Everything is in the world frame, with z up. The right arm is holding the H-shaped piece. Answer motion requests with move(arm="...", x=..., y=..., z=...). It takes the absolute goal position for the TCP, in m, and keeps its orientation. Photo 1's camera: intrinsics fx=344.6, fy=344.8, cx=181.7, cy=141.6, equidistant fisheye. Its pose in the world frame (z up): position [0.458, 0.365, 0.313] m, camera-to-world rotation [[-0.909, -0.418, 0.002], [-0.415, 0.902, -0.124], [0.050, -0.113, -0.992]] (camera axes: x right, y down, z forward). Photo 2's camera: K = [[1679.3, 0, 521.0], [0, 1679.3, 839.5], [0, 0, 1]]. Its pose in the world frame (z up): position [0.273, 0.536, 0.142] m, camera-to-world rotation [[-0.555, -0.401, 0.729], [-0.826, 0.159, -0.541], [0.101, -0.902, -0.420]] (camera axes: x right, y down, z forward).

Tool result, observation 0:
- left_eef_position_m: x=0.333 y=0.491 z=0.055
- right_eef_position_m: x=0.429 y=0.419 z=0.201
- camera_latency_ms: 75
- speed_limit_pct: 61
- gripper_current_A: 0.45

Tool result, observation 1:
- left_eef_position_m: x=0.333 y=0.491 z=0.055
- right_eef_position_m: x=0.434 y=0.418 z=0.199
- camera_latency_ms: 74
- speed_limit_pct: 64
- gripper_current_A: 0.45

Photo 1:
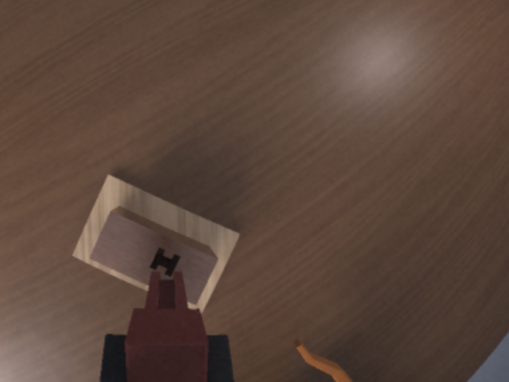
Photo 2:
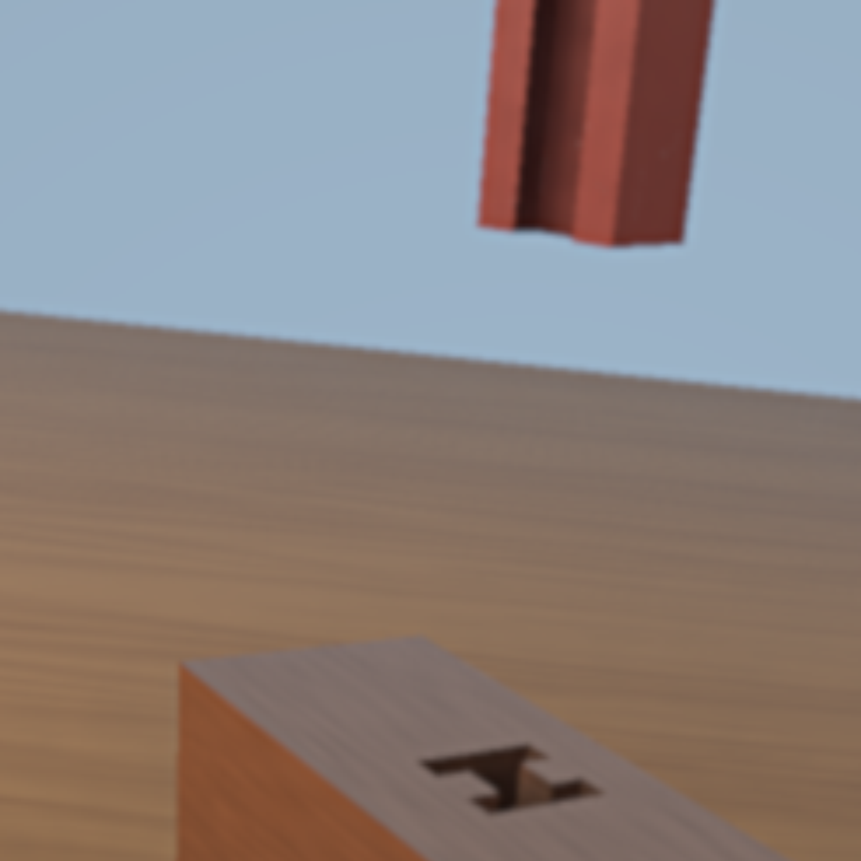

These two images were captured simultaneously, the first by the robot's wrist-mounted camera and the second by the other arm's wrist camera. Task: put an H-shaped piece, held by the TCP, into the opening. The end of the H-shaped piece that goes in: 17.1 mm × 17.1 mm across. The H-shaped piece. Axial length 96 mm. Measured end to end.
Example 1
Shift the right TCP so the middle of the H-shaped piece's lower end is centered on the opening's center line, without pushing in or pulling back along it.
move(arm="right", x=0.434, y=0.420, z=0.199)

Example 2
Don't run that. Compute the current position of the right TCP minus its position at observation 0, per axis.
x=0.005 y=-0.001 z=-0.002

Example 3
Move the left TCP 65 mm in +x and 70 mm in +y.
move(arm="left", x=0.398, y=0.561, z=0.055)
